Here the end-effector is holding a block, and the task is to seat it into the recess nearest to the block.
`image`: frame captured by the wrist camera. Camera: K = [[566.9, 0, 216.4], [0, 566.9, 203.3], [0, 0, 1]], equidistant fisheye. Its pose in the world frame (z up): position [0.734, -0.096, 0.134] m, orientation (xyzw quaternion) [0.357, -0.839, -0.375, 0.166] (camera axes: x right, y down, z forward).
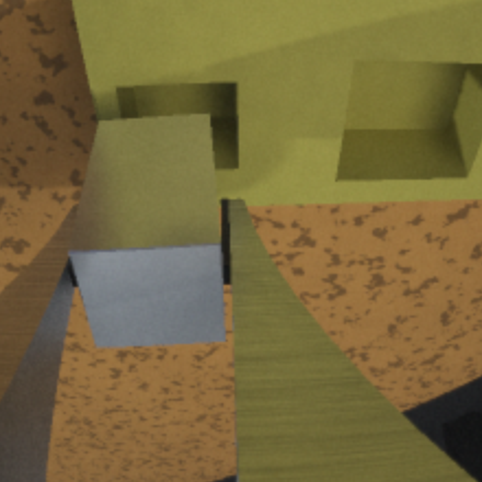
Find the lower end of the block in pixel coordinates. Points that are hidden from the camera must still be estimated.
(159, 162)

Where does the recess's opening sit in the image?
(180, 130)

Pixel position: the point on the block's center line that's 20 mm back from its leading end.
(156, 217)

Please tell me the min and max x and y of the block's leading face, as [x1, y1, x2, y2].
[99, 112, 214, 208]

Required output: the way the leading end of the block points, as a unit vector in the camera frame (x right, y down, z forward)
[-0.05, -0.60, 0.80]

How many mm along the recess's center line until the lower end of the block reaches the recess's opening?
13.3 mm

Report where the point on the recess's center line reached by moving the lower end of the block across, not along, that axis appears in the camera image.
(178, 168)

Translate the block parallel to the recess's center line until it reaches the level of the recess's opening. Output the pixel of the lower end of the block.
(162, 124)

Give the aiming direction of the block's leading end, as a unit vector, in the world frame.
[-0.11, 0.17, -0.98]

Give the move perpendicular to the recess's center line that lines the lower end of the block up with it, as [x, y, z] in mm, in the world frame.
[-4.3, -1.9, 0.0]

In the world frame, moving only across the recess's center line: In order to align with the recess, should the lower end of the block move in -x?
Yes

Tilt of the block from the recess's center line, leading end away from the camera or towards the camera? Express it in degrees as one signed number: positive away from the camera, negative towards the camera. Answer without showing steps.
12

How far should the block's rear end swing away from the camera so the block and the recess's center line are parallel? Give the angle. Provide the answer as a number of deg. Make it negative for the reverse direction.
12

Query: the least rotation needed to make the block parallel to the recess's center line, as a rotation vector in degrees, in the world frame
[-10, -7, 0]

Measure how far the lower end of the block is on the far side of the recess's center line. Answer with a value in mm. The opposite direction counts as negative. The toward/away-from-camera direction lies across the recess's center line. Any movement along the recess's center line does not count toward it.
-1.3

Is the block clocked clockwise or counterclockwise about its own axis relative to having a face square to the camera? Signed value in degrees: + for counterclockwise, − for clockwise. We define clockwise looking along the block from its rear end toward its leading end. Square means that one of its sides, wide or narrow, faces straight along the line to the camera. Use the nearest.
8
